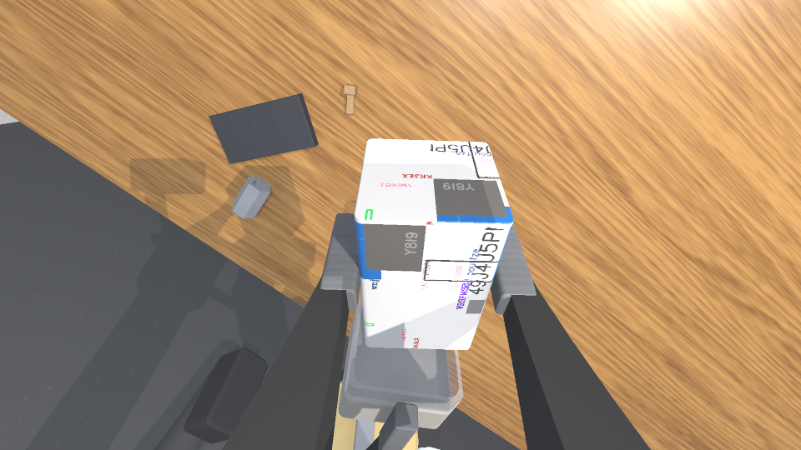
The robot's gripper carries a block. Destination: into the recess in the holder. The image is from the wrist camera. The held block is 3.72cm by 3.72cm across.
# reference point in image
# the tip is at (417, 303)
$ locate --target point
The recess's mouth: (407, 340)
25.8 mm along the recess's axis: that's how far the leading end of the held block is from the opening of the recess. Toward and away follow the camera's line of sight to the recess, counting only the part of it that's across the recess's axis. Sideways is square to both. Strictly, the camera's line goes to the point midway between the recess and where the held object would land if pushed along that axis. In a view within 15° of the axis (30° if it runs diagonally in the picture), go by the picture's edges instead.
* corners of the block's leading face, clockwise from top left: (373, 265), (459, 268), (470, 350), (365, 347)
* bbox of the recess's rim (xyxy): [352, 292, 460, 398]
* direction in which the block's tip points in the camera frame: [-0.03, 0.73, 0.68]
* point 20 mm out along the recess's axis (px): (421, 314)
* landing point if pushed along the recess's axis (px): (400, 339)
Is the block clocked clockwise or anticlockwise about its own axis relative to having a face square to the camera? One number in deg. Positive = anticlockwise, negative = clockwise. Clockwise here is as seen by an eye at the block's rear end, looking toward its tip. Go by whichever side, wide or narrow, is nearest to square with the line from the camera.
6
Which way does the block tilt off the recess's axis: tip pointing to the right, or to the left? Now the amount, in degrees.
right, 11°
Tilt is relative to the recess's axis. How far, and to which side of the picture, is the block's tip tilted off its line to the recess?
11° to the right
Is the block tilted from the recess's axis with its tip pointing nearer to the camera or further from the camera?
further
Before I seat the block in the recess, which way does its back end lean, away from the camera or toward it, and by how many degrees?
Toward the camera, by 9 degrees.
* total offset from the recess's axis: 4 mm
